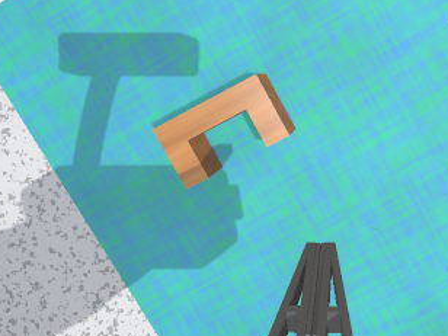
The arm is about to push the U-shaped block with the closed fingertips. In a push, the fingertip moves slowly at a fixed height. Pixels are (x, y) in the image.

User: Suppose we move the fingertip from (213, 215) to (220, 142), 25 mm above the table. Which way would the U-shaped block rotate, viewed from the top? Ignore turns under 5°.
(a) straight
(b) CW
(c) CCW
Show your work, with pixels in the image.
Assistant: In the image, it goes mostly up.
The center of mass is at (224, 123). Projected to the push's height, it's at (220, 125).
The push's line passes through the center of mass.
Pushing up, through the center of mass, slides it with almost no turn.
Answer: a
